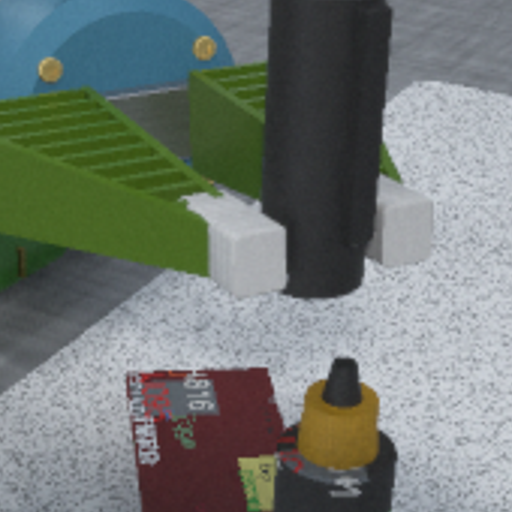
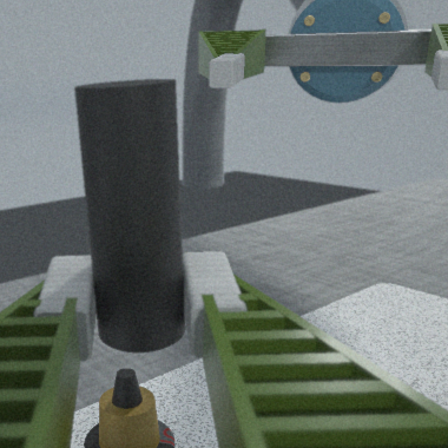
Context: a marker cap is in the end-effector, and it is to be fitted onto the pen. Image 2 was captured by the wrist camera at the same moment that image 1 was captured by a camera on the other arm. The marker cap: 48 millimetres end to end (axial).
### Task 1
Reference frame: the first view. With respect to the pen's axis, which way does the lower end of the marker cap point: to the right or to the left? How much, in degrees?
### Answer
1° right
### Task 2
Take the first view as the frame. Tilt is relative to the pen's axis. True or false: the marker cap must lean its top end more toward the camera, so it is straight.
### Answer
True
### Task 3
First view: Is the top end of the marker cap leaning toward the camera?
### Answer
No
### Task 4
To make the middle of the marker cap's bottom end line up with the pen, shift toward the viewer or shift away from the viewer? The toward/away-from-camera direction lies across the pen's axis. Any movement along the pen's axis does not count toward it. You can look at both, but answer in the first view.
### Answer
Toward
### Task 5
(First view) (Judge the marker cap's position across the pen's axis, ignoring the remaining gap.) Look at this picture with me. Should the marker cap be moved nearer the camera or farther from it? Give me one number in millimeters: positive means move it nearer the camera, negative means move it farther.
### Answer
+3.9 mm
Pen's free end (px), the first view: [345, 363]
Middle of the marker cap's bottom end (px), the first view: [310, 278]
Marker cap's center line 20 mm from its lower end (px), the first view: [317, 163]
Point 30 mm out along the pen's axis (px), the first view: [360, 199]
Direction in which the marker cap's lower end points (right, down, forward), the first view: [-0.01, 0.89, 0.46]
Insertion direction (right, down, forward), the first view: [-0.01, 0.86, 0.51]
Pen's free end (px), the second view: [125, 372]
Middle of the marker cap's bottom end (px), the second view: [141, 330]
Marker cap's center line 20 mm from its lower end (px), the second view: [135, 236]
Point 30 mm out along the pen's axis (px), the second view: [119, 242]
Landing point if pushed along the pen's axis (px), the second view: [144, 389]
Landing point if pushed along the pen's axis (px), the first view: [304, 347]
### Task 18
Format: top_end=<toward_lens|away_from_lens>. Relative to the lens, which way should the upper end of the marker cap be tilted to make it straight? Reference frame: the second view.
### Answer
top_end=away_from_lens
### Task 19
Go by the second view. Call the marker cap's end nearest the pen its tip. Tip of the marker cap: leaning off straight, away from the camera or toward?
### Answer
Away
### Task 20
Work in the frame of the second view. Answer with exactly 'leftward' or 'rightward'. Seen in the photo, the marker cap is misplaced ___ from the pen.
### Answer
rightward
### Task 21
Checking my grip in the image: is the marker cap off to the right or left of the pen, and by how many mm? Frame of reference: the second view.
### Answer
Right, 3.8 mm
